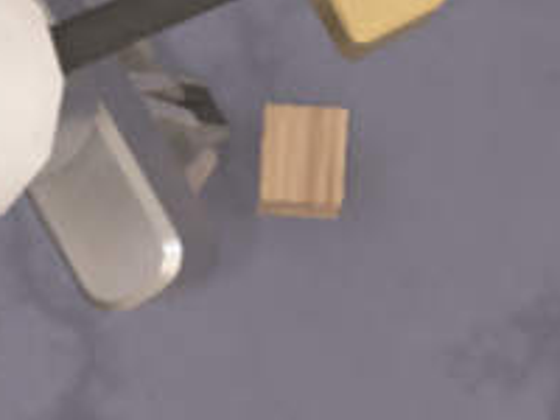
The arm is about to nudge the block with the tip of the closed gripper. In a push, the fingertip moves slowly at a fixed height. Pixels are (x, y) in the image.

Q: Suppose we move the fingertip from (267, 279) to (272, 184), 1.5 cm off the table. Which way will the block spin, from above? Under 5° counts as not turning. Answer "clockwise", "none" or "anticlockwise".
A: clockwise
